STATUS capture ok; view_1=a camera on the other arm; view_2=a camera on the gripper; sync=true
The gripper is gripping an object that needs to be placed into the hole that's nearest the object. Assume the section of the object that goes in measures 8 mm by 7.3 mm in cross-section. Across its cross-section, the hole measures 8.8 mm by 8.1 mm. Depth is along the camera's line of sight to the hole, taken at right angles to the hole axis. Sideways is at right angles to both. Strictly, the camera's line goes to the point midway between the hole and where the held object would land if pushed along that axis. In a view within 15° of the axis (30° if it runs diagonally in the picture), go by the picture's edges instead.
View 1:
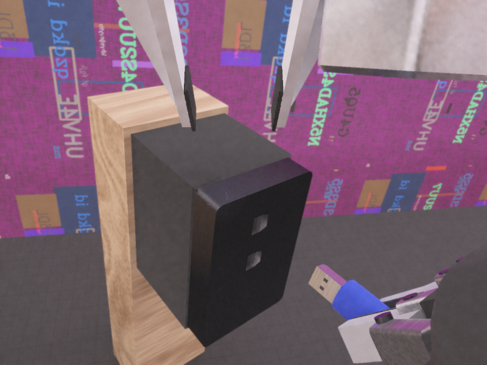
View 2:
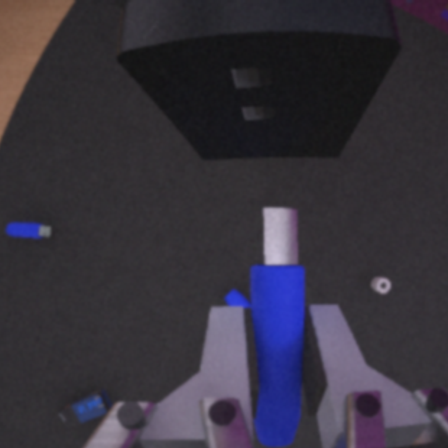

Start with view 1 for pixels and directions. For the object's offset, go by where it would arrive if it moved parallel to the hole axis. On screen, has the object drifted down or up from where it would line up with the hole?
Down

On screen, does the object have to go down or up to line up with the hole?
Up

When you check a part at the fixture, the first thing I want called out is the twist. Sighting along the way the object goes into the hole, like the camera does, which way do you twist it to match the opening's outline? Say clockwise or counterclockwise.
counterclockwise

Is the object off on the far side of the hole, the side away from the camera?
Yes
